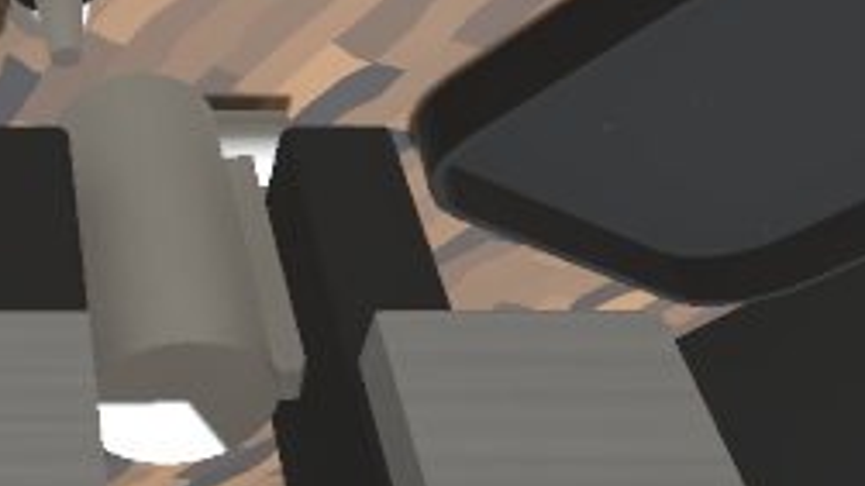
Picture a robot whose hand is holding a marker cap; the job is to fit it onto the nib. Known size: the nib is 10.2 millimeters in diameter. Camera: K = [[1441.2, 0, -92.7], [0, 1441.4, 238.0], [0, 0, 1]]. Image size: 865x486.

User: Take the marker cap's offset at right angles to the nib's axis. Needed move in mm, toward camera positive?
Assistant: 4.3 mm
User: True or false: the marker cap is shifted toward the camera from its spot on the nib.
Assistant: False
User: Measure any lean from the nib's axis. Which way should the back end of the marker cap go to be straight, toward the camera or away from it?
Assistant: Away from the camera, by 13.5°.
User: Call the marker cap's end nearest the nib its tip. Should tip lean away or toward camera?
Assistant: toward
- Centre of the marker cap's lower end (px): (132, 134)
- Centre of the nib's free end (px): (65, 57)
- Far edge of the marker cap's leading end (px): (138, 192)
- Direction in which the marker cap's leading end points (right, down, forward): [0.00, -0.71, 0.70]
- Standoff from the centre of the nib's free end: 6.8 mm
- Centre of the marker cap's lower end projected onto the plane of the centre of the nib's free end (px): (124, 77)
